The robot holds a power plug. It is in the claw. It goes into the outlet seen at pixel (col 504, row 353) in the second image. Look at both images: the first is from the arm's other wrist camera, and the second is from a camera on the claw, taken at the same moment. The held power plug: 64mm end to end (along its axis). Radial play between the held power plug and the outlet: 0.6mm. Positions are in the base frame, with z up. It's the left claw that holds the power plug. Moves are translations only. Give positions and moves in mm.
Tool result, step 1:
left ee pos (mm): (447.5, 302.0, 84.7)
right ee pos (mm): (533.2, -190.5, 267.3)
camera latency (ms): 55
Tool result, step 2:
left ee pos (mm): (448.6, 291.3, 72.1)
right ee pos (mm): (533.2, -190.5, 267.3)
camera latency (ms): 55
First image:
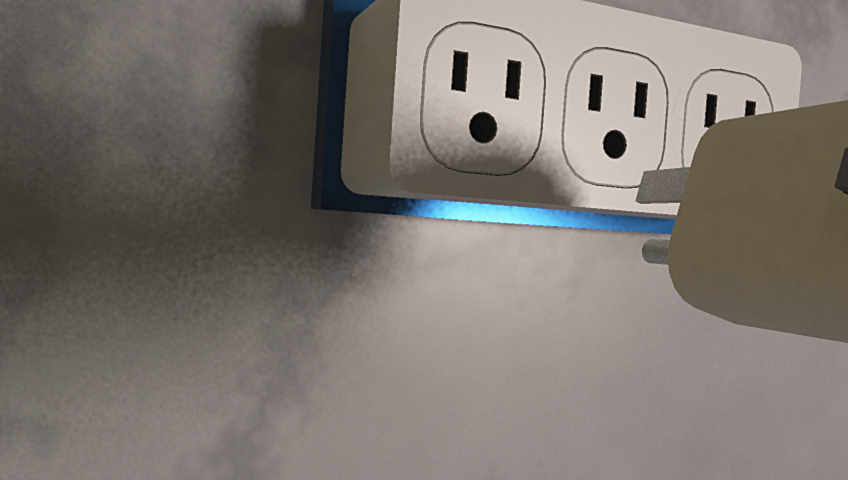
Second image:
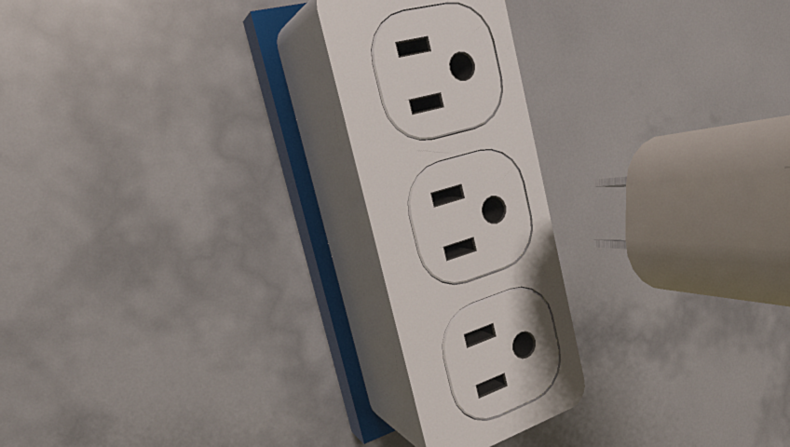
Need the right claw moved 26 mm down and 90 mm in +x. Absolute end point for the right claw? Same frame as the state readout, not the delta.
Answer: (623.2, -190.5, 241.3)
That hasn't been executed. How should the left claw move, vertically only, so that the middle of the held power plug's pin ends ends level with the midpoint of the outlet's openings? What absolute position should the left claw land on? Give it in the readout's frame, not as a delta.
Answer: (448.6, 291.3, 49.5)
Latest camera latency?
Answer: 55 ms
